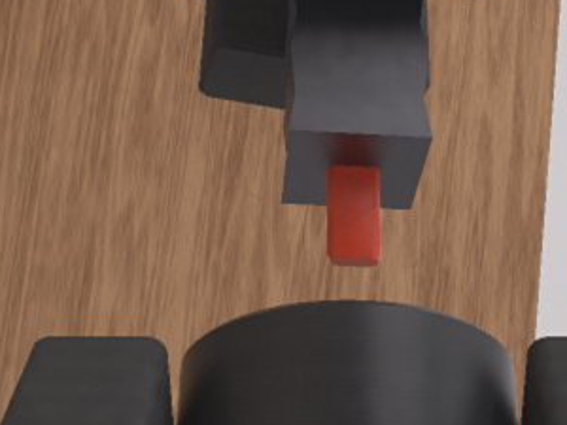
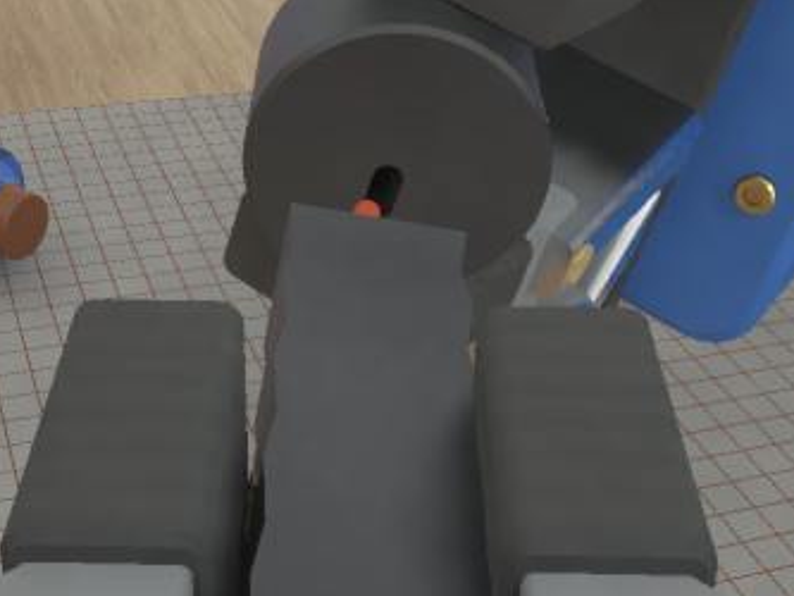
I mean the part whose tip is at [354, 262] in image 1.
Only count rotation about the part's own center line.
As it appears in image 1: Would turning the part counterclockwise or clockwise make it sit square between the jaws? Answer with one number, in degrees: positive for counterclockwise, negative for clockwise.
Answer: -10.0

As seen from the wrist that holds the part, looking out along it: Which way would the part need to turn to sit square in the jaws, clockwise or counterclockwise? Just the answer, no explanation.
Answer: counterclockwise
